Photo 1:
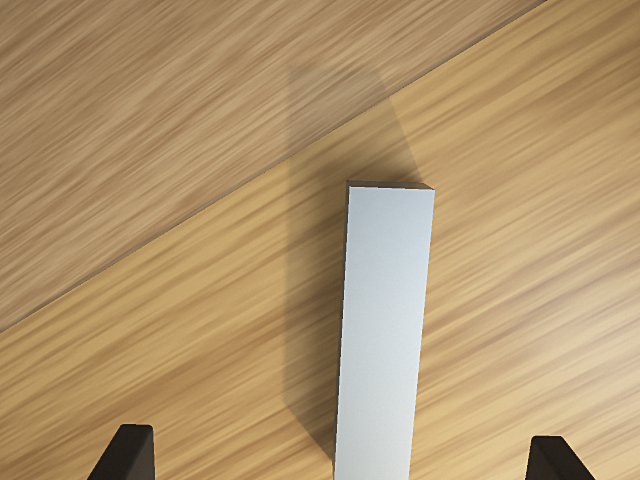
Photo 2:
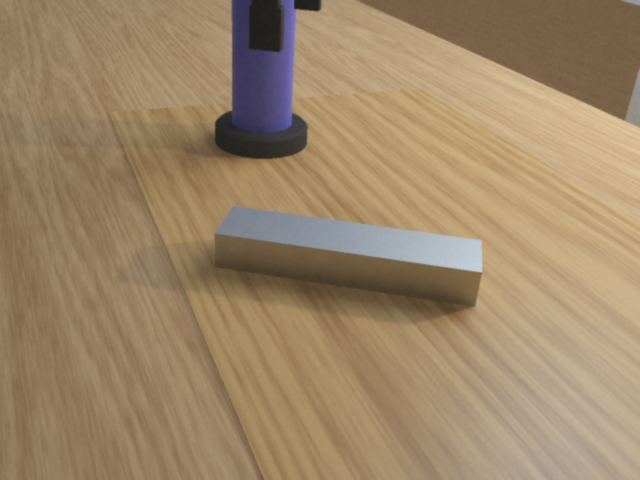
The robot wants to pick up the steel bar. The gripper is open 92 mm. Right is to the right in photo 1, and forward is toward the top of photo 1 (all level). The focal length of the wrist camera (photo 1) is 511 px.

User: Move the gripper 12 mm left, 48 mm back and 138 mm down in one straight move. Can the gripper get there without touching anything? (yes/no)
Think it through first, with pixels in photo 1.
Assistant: Path of the gripper's tip: (342, 457) to (303, 367)
Height above the table: 170 mm to 32 mm
Nothing is in the way.
Answer: yes

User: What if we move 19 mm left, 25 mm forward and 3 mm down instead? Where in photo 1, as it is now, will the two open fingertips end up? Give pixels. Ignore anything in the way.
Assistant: (69, 352) and (451, 363)

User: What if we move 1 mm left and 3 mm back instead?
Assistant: (152, 463) and (522, 473)
